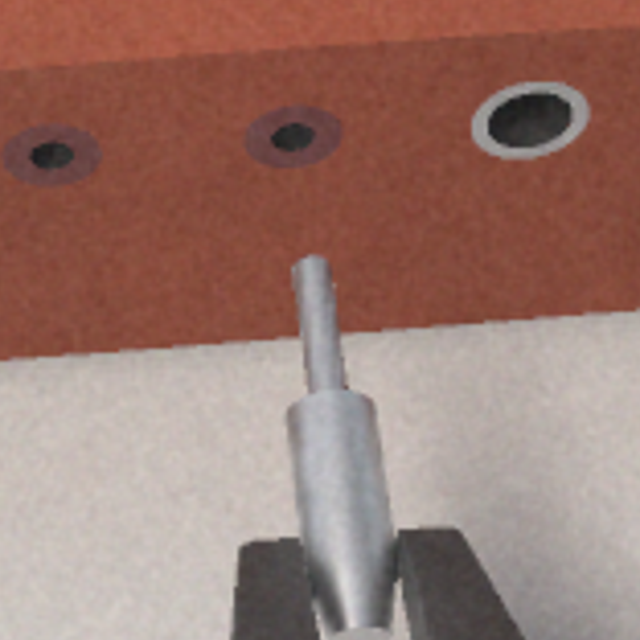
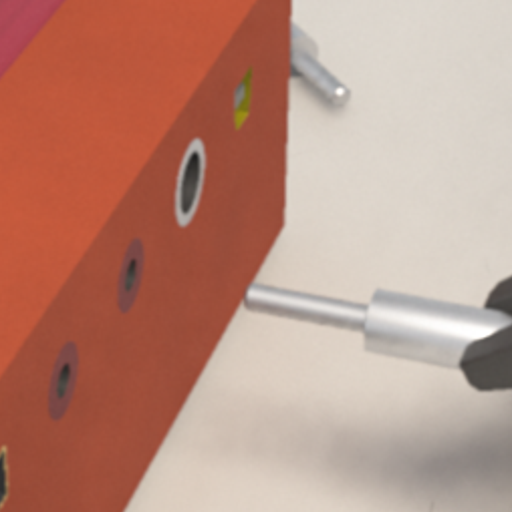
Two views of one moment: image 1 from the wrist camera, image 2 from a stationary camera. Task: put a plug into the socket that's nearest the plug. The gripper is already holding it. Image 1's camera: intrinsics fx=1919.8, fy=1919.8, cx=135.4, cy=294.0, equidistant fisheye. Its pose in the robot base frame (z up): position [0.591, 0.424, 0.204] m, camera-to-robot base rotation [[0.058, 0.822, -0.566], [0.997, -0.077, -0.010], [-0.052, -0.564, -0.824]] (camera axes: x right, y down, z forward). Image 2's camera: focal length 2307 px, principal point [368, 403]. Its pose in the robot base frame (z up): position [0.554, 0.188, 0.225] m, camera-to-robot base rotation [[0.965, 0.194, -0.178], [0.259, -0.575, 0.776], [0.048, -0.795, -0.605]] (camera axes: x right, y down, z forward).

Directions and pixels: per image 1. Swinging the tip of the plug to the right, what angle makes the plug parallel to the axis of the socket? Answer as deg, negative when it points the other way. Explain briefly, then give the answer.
Tip at [310, 263]
30 mm back along its center line: [344, 522]
If it were straight, that would be at [344, 522]
The difference has a component of 0.2 px to the right
At about 10.61 px/mm, that's 0.2 / 10.61 = 0.0 mm
Its rear end leans asin(0.0 / 30) = 0° that way
Final answer: 0

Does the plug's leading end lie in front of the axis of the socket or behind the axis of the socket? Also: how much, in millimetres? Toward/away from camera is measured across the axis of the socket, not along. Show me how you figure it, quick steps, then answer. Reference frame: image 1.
Image 1: tip at [310, 263], socket at [293, 137]
Image 2: tip at [246, 295], socket at [130, 275]
Let g be the gap along the axis, d the offset away from image 1's camera, and s the offset to the right in image 1
s ≈ 0.0 mm
In image 1 it looks 13.0 mm out along the axis: 0.78 g + 0.62 d = 13.0
In image 2 it looks -0.3 mm across the axis (down is positive): 0.75 d - 0.66 s = -0.3
Solving: g = 17.0 mm, d = -0.4 mm
Final answer: 0.4 mm in front
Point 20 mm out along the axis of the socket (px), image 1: [314, 289]
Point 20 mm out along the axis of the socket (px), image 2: [267, 302]
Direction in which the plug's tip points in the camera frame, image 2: [-0.96, -0.19, 0.18]
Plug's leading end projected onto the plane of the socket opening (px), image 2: [130, 273]
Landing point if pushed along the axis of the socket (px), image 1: [293, 135]
